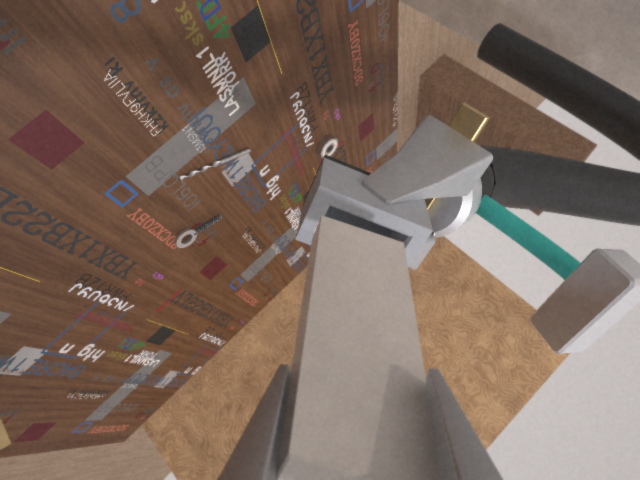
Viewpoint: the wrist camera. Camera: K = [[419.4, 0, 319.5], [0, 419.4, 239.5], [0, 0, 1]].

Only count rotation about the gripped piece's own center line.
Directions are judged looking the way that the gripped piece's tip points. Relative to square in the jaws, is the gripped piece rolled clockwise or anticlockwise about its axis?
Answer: Clockwise
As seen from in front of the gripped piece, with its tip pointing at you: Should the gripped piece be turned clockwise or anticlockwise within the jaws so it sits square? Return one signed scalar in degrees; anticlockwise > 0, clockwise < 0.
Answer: -21
